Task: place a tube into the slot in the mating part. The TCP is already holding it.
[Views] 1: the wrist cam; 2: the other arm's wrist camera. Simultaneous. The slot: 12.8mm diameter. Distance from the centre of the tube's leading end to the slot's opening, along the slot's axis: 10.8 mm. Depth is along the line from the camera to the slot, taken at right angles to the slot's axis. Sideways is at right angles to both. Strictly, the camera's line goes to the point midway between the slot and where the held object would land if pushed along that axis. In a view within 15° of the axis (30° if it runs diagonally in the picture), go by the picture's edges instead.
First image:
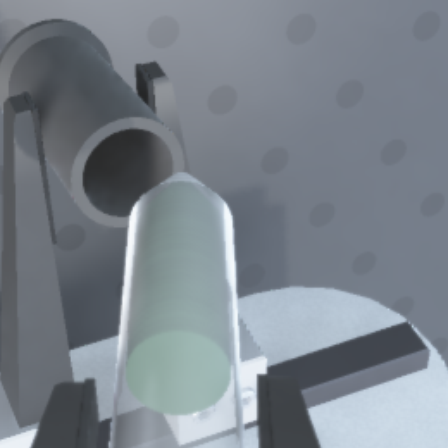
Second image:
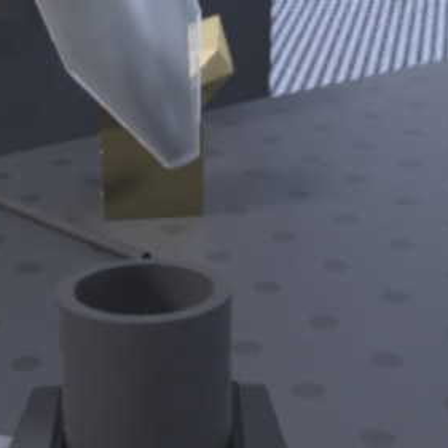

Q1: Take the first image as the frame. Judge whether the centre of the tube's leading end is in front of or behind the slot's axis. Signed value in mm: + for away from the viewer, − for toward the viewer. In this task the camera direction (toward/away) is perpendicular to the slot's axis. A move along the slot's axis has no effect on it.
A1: -0.6
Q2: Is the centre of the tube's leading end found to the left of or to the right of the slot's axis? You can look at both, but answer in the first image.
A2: Right
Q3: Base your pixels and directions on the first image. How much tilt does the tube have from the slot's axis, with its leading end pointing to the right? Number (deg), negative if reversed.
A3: 19
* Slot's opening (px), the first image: [128, 173]
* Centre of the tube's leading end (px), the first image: [181, 183]
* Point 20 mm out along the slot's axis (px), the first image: [183, 242]
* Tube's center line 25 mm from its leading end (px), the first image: [179, 292]
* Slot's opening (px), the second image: [144, 288]
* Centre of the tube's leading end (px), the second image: [183, 160]
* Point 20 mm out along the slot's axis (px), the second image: [136, 59]
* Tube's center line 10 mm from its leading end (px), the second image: [137, 51]
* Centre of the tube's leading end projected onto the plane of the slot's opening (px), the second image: [184, 277]
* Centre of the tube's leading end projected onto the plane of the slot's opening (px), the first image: [152, 148]
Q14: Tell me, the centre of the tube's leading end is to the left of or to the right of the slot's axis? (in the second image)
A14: Right
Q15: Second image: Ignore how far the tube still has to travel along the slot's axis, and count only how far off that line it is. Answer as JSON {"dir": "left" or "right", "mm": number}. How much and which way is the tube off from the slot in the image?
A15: {"dir": "right", "mm": 3.7}
